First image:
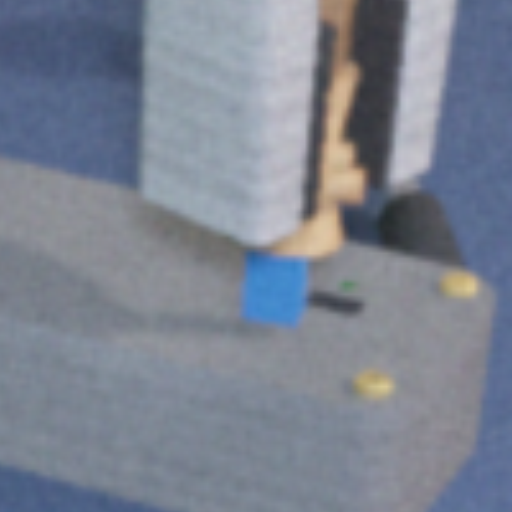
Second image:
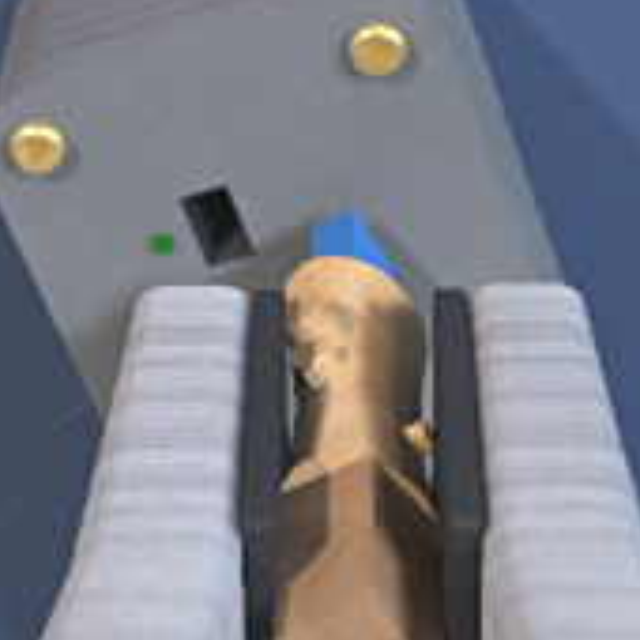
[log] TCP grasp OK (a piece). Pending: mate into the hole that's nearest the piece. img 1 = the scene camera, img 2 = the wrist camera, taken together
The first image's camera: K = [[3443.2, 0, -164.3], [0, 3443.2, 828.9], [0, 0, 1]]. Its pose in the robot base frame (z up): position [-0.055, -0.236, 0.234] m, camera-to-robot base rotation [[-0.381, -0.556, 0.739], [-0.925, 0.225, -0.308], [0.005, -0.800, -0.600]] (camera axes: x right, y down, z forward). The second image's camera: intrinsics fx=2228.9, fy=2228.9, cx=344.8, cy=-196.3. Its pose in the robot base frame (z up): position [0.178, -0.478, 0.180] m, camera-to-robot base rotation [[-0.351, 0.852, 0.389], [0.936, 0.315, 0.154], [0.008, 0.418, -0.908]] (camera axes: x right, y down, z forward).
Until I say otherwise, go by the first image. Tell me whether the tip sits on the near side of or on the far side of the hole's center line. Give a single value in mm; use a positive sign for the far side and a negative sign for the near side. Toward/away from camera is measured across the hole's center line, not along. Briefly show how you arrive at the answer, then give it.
The first image: tip at x=272, y=315, hole at x=333, y=302
The second image: tip at x=351, y=246, hole at x=217, y=226
Let g be the gap along the axis, d the offset away from the first image's camera, and s the offset to the right in the first image
s ≈ -7.6 mm
In the first image it looks -2.2 mm out along the axis: 0.88 g + 0.47 d = -2.2
In the second image it looks 11.5 mm across the axis (right is positive): -0.73 d - 0.68 s = 11.5
Solving: g = 2.1 mm, d = -8.7 mm
=> -8.7

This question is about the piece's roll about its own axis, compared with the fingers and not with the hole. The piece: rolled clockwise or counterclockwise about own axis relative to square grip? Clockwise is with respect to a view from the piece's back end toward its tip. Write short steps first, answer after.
Across its tip, its midline runs from x=245, y=311 to x=300, y=320
Square in the fingers, that would run from x=251, y=305 to x=294, y=325
So it's rolled about 28° counterclockwise
=> counterclockwise

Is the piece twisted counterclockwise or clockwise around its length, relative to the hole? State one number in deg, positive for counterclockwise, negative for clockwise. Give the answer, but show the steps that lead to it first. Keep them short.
Across its tip, its midline runs from x=245, y=311 to x=300, y=320
Matched to the hole, that would run from x=246, y=309 to x=298, y=322
So it's rolled about 10° counterclockwise
=> 10
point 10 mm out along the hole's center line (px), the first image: x=340, y=232
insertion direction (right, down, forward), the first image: [-0.01, 0.80, 0.60]
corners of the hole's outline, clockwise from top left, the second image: x=177, y=198, x=226, y=184, x=256, y=254, x=208, y=268
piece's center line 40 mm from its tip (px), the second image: x=364, y=593
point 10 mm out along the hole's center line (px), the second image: x=212, y=299
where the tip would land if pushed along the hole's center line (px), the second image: x=351, y=231
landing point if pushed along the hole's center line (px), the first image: x=271, y=330
